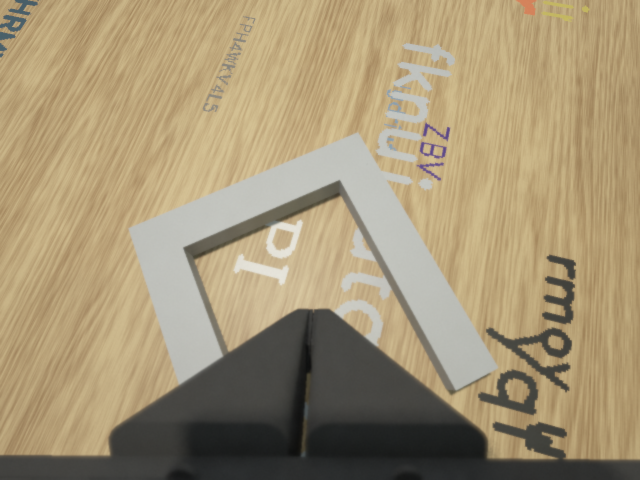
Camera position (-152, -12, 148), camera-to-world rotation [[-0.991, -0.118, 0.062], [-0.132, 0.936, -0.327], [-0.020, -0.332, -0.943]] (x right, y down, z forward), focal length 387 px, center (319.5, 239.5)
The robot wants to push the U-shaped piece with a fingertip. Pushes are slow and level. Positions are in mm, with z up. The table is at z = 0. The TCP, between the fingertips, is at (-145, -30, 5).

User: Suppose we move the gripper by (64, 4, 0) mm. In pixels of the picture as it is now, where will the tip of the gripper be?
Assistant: (141, 310)

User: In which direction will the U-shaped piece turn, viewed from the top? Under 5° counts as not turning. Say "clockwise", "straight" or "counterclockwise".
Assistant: clockwise

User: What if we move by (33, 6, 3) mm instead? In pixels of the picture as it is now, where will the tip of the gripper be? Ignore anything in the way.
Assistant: (221, 325)

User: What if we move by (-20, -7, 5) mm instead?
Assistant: (371, 306)

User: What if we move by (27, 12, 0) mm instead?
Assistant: (235, 343)

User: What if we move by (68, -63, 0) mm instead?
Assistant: (177, 153)

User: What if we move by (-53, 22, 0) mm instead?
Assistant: (459, 407)

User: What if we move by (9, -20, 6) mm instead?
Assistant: (296, 261)
